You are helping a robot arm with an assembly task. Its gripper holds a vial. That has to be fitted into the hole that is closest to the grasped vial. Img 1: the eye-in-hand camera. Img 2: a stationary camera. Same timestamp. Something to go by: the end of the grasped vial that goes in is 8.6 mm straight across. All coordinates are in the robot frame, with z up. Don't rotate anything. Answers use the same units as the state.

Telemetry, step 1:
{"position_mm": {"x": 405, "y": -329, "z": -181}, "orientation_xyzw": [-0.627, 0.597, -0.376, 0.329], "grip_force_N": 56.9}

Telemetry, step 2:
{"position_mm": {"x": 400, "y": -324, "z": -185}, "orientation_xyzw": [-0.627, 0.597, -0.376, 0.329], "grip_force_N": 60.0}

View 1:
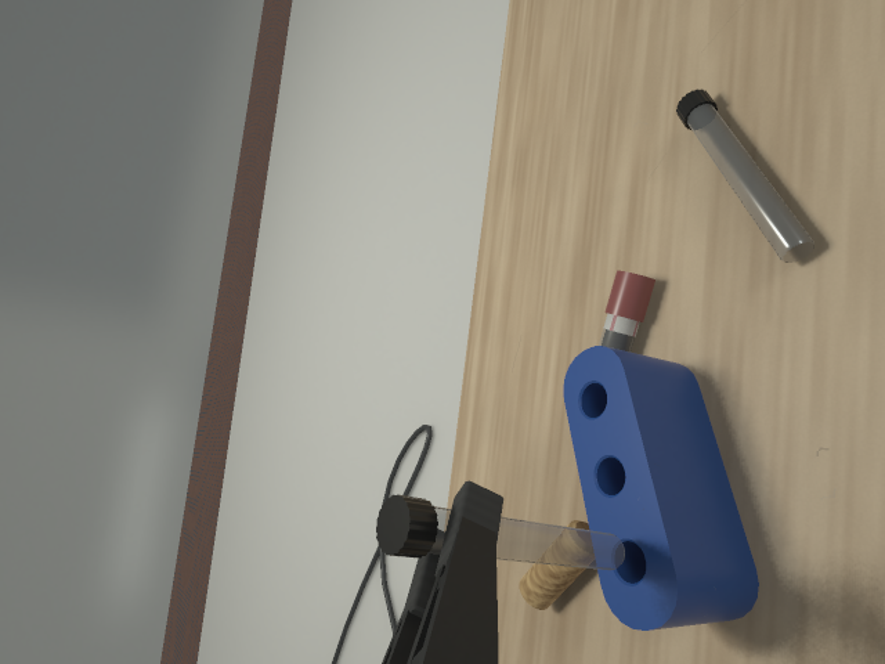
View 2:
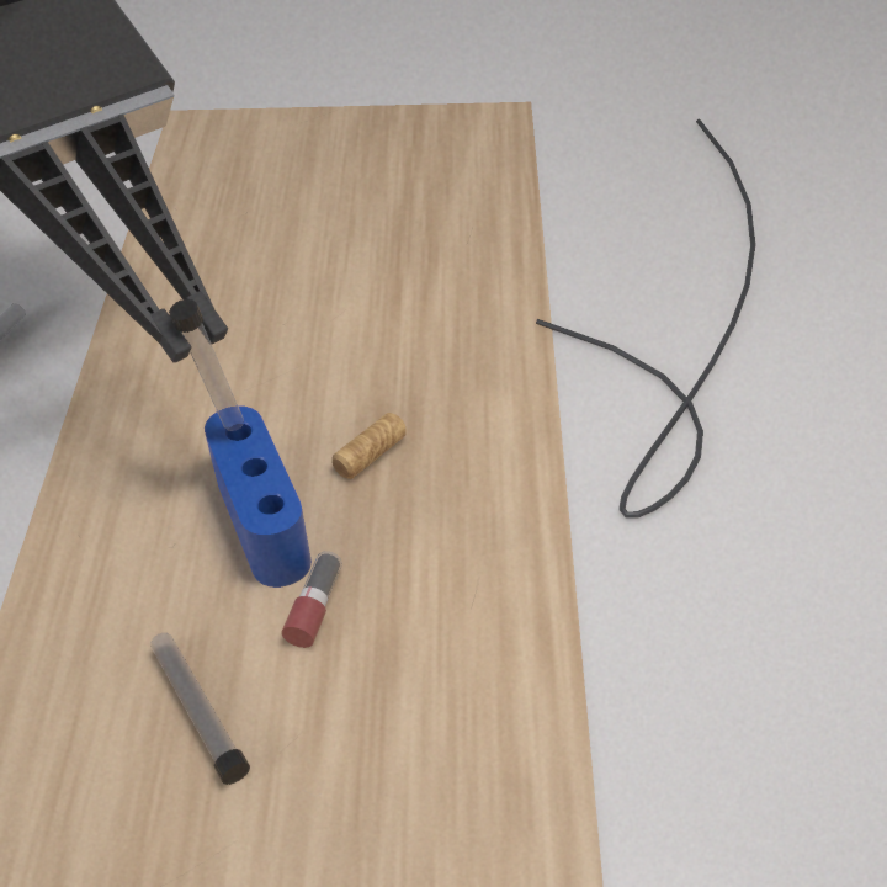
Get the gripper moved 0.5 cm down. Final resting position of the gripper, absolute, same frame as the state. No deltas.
{"x": 400, "y": -324, "z": -190}
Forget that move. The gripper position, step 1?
{"x": 405, "y": -329, "z": -181}
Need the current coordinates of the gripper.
{"x": 400, "y": -324, "z": -185}
